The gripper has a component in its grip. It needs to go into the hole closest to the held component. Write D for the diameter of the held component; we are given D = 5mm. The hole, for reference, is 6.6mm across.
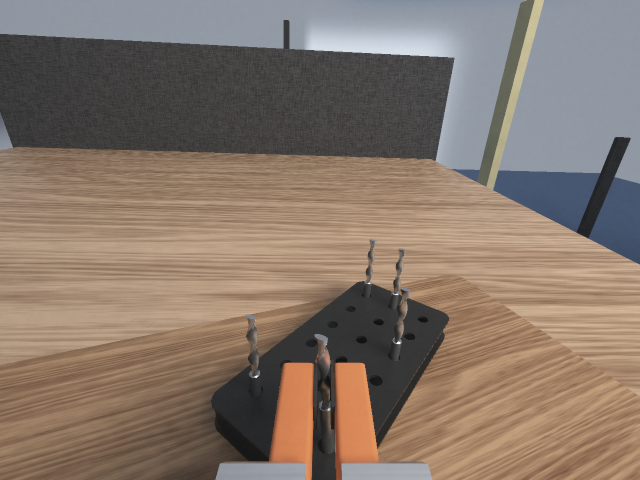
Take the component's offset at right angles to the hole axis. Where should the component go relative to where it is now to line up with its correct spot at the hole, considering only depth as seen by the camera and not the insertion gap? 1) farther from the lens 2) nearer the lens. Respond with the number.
1

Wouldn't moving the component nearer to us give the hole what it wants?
No

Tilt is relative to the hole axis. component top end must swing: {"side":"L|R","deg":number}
{"side":"R","deg":5}

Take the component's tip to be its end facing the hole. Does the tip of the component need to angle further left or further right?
Further left

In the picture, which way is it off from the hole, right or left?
right

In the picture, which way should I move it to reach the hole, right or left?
left
